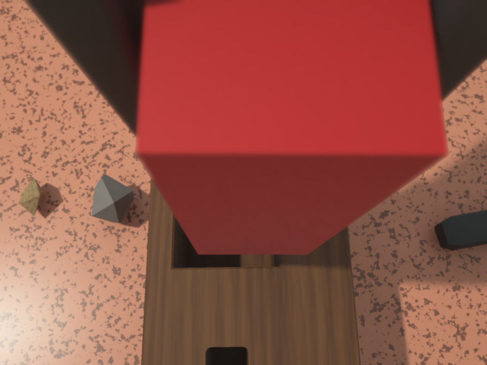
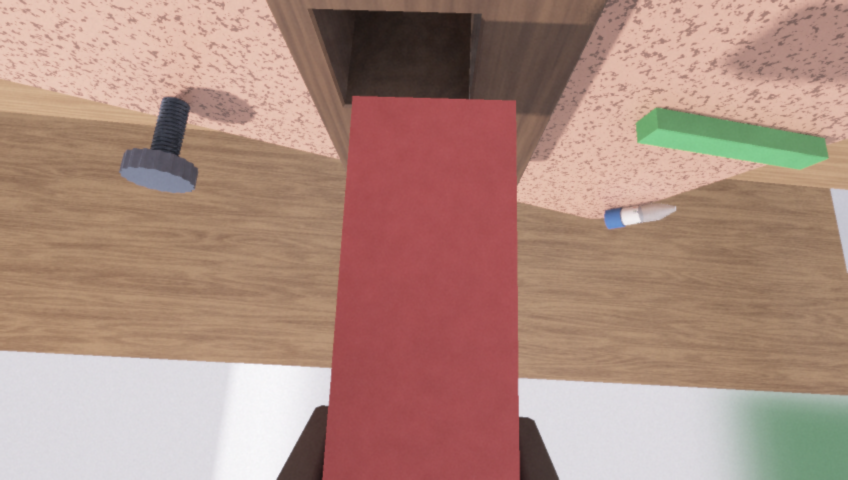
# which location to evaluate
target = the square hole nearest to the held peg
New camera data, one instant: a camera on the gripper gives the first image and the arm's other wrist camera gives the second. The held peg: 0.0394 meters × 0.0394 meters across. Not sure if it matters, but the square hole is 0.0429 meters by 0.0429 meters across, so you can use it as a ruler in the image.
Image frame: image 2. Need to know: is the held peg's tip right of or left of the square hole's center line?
Right
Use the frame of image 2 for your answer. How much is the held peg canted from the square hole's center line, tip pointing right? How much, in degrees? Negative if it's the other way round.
-1
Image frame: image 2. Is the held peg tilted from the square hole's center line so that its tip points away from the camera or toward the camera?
Toward
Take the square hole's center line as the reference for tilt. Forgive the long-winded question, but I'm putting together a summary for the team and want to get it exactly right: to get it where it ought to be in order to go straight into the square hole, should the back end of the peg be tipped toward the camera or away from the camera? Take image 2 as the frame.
Toward
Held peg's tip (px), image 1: x=252, y=201
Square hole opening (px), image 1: x=226, y=215
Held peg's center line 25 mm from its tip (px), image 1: x=255, y=183
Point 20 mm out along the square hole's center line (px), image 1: x=224, y=201
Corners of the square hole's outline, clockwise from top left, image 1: x=176, y=167, x=275, y=166, x=279, y=266, x=173, y=267
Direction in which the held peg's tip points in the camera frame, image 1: [-0.02, 0.27, 0.96]
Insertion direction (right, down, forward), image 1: [0.00, 0.32, 0.95]
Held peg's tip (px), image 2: x=433, y=134
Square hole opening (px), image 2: x=402, y=68
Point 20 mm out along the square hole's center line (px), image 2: x=397, y=128
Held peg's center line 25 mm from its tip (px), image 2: x=430, y=219
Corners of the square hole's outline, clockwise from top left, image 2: x=311, y=11, x=482, y=16, x=468, y=111, x=344, y=106
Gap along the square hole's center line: 21 mm
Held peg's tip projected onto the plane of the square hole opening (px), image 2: x=436, y=70
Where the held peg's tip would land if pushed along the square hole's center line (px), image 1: x=251, y=215
